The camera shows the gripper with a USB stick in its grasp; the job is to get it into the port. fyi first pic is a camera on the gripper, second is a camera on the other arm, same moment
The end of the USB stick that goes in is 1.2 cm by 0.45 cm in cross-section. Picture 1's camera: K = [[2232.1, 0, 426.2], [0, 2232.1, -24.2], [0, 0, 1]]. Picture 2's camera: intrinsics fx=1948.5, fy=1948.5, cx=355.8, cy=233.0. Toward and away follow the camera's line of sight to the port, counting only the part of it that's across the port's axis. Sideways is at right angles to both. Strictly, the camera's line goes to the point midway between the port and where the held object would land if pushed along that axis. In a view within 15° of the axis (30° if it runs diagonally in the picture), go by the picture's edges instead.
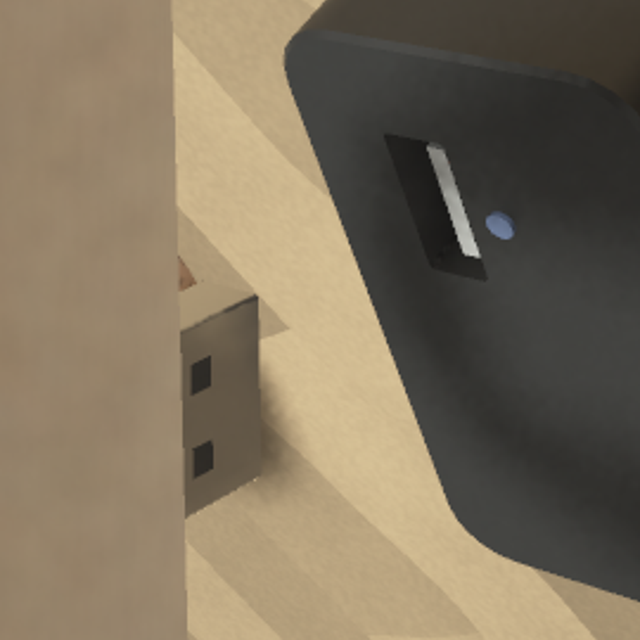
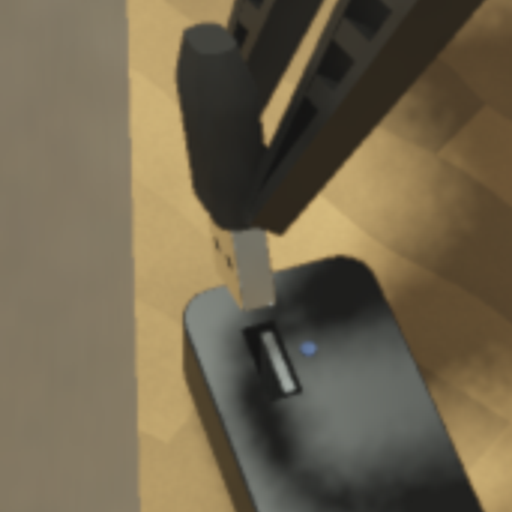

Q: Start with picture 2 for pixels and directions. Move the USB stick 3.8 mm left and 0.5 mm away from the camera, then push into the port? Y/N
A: No. That move goes the wrong way. Swing the USB stick's back end 9° right and 25° towards the camera, pivoting on its leading end. Move the USB stick 3.8 mm right and 0.5 mm away from the camera. Then slide it straight in.
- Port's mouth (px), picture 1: (436, 208)
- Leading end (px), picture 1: (234, 378)
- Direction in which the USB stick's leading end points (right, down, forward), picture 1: [0.57, -0.18, 0.80]
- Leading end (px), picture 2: (245, 287)
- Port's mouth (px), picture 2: (272, 360)
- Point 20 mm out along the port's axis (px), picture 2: (276, 276)
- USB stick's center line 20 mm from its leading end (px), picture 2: (225, 147)
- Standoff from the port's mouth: 17.9 mm
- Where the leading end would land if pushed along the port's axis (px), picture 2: (243, 362)
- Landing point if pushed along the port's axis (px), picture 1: (386, 188)
